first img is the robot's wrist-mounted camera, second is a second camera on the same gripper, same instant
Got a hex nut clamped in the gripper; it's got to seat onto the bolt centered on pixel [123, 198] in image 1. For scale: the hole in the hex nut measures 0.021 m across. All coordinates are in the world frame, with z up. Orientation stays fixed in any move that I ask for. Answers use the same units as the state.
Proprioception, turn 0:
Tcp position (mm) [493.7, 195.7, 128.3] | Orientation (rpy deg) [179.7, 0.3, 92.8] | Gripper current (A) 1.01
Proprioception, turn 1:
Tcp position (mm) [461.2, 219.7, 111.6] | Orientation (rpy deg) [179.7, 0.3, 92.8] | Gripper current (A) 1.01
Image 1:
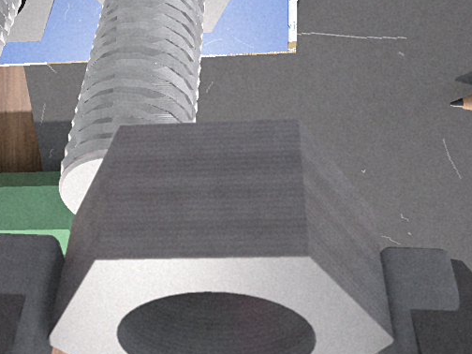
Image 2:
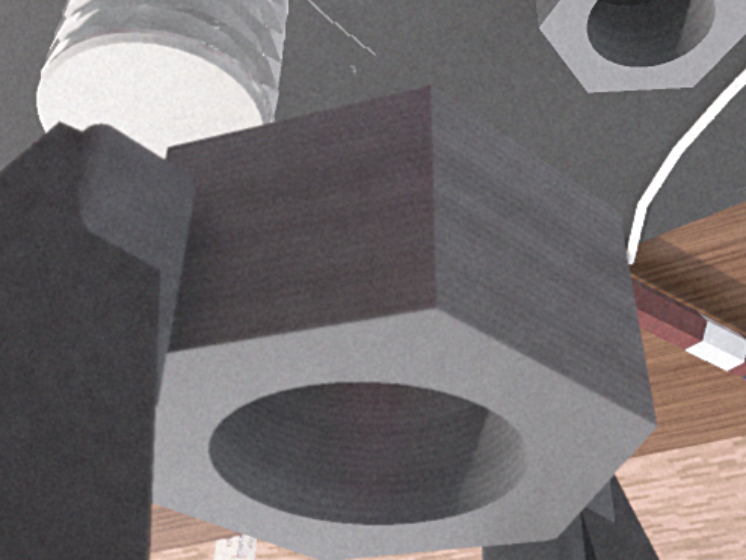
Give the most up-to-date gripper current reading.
1.01 A

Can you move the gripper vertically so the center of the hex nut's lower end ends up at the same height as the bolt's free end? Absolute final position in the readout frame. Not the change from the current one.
[461.2, 219.7, 101.1]

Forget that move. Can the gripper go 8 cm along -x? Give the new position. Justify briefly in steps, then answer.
Now at [461.2, 219.7, 111.6]
Move by [-80.0, 0.0, 0.0]
x: 461.2 - 80.0 = 381.2
y: 219.7 + 0.0 = 219.7
z: 111.6 + 0.0 = 111.6
So: [381.2, 219.7, 111.6]
